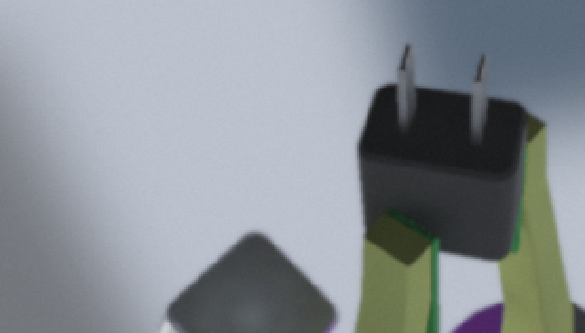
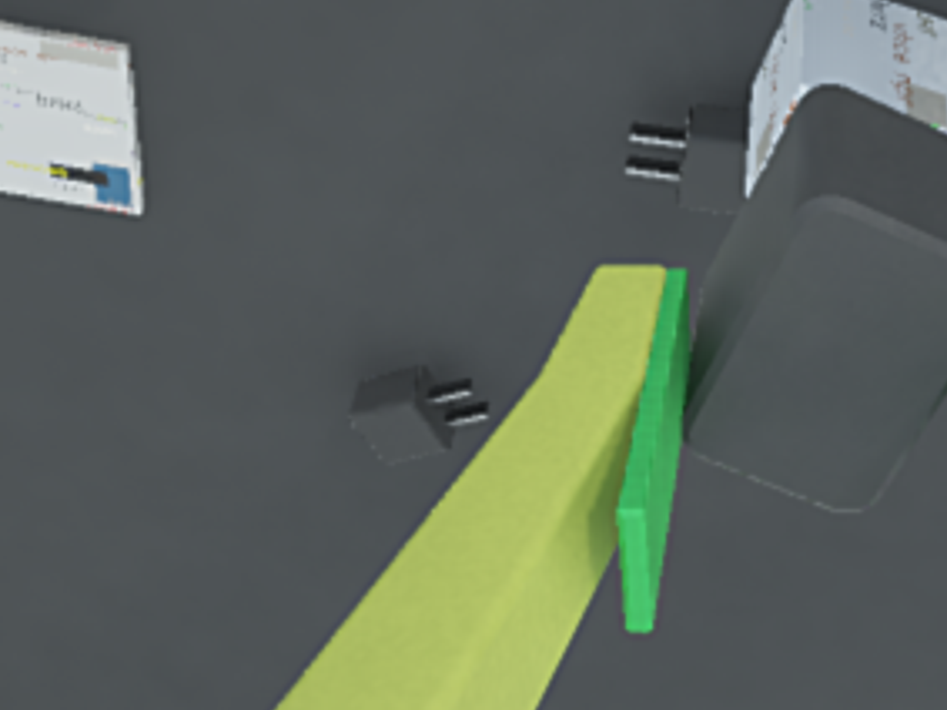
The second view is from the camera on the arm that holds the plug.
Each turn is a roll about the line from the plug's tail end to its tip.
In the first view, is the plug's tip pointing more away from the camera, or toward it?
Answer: toward
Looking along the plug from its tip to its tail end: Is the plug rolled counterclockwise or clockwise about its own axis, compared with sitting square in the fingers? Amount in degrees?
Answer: counterclockwise, 26°
